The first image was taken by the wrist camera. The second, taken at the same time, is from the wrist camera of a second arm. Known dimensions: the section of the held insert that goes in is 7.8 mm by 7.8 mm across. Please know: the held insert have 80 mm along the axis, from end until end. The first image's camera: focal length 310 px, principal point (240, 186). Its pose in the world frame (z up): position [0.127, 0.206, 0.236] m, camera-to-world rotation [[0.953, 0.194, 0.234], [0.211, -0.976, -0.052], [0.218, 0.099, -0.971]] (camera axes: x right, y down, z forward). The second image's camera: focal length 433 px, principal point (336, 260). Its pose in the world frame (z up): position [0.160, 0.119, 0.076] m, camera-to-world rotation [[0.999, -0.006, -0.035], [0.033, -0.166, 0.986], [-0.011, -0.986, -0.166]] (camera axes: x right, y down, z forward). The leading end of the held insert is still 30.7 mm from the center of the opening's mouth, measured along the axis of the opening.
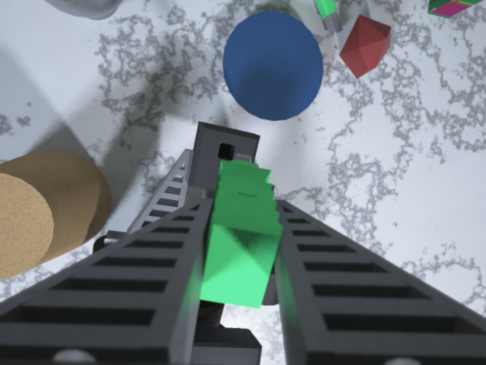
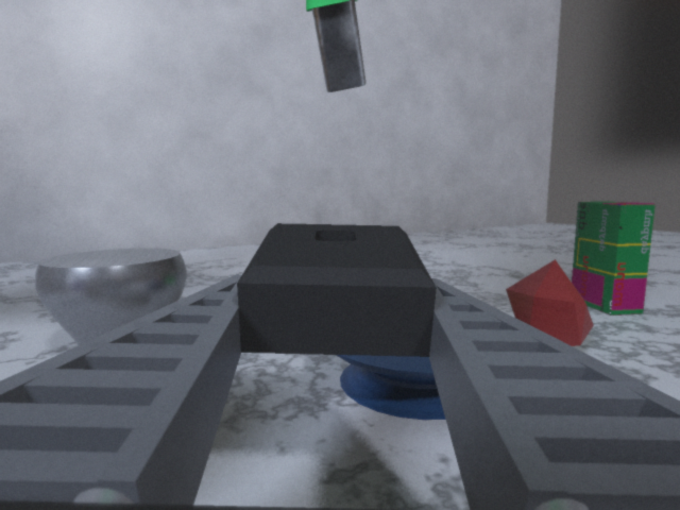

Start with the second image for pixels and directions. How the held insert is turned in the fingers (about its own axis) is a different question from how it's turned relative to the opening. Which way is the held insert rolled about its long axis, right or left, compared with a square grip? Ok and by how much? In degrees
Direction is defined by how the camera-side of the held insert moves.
Left, 10°
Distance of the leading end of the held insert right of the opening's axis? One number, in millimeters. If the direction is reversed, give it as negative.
1
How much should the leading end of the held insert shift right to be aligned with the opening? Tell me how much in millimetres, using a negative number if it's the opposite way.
-1
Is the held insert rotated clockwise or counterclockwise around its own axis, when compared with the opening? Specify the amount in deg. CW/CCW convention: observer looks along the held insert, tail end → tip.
Counterclockwise, 3°
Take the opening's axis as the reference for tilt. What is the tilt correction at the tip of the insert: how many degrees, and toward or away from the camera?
9° toward the camera
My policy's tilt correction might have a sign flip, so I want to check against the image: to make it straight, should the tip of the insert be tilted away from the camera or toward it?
The tip should be tilted toward the camera.
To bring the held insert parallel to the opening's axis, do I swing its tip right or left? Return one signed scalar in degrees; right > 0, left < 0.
-11
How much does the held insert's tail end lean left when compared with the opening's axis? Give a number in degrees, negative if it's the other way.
11
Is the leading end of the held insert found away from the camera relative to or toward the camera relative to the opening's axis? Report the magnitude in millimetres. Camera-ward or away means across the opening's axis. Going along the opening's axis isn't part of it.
0 mm
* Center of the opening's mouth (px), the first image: (226, 151)
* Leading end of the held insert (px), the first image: (241, 162)
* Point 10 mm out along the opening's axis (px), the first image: (229, 154)
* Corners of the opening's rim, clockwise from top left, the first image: (220, 142), (235, 145), (232, 161), (217, 158)
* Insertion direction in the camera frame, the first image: [-0.22, -0.26, 0.94]
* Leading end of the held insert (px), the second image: (345, 87)
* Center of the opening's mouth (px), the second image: (335, 235)
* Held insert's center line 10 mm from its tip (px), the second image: (336, 31)
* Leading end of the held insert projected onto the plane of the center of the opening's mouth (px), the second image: (342, 235)
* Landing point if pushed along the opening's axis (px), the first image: (229, 151)
